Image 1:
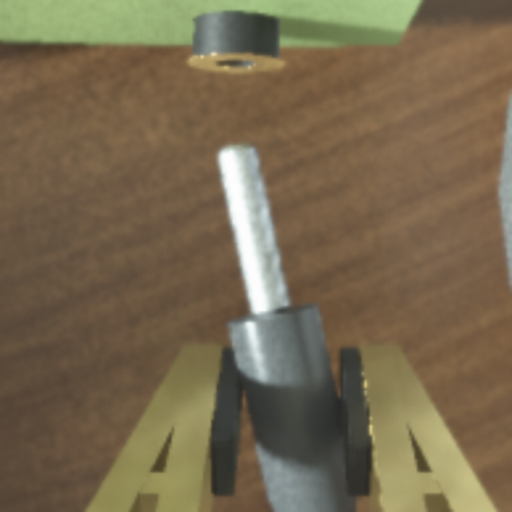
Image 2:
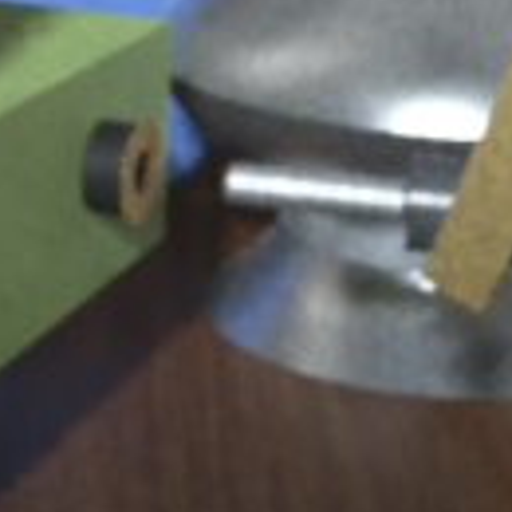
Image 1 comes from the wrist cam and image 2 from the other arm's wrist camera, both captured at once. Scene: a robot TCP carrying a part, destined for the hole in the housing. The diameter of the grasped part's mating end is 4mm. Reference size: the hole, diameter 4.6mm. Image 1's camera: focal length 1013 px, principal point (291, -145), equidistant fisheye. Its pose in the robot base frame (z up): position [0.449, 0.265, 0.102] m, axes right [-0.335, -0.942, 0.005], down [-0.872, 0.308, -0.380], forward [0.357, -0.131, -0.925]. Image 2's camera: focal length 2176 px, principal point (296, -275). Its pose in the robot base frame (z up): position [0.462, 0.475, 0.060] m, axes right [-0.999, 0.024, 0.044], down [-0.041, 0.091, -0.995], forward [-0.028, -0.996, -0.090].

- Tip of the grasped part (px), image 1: (236, 146)
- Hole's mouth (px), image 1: (236, 63)
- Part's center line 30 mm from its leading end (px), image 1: (297, 422)
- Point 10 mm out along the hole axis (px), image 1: (234, 156)
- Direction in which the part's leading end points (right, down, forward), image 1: [-0.21, -0.92, 0.34]
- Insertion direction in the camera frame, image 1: [0.00, -0.92, 0.38]
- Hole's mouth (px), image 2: (141, 171)
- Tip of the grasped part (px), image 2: (226, 182)
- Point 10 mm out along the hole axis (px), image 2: (236, 185)
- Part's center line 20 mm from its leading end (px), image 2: (429, 204)
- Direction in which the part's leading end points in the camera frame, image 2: [-0.99, -0.09, 0.10]
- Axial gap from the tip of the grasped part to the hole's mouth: 8.9 mm
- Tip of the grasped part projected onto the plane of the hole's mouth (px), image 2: (142, 170)
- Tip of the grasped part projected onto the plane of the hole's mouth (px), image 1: (237, 63)
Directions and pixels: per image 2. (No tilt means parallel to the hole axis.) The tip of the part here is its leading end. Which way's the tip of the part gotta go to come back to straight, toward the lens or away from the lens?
Away
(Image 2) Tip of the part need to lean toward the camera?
No
